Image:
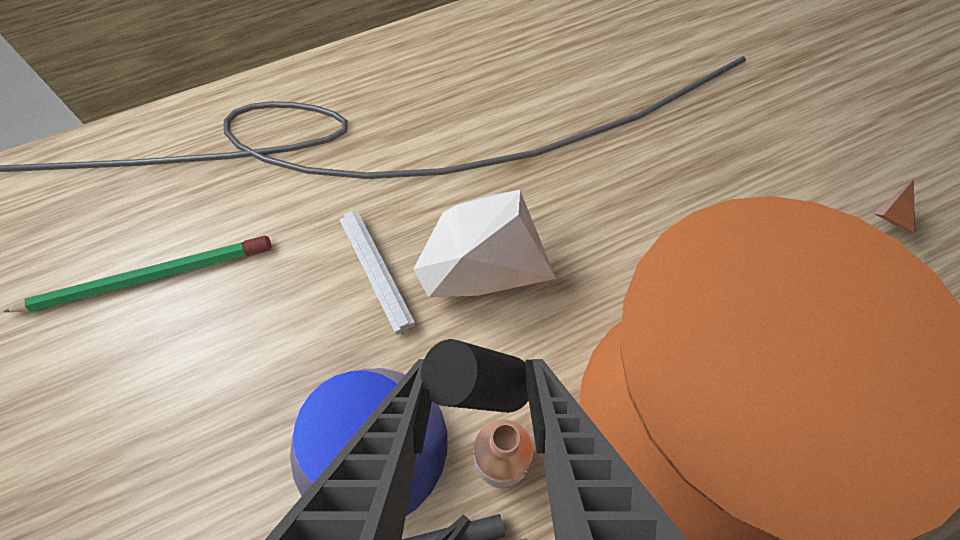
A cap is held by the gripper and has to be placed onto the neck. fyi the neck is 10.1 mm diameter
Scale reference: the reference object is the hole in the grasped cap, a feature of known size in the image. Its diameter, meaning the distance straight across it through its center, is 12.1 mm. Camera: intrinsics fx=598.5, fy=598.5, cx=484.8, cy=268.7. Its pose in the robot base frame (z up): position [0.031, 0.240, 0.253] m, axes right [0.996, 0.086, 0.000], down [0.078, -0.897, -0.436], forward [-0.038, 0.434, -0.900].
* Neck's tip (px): [505, 437]
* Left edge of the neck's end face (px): [490, 437]
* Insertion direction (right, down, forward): [0.00, 0.44, 0.90]
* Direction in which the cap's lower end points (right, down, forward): [0.48, 0.25, 0.84]
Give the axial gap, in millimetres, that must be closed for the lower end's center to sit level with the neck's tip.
Unclear from nearly end-on: roughly 32 to 53 mm. A look from the side would settle it.
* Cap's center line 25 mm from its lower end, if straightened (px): [512, 354]
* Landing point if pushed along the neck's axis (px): [503, 422]
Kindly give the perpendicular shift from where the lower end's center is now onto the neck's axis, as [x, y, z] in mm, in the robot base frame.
[1.0, -5.0, 0.0]
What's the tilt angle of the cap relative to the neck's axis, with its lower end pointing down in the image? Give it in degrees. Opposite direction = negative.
-8
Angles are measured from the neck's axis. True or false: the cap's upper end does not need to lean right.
false
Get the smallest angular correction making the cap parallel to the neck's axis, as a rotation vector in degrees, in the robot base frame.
[-11, 28, 0]
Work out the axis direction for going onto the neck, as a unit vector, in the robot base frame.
[0.00, 0.00, -1.00]
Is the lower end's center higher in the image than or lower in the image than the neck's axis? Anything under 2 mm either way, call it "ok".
Higher
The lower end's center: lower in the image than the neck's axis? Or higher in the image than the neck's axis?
Higher
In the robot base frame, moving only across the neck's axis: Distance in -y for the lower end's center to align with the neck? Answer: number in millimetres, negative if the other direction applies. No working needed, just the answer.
5.0
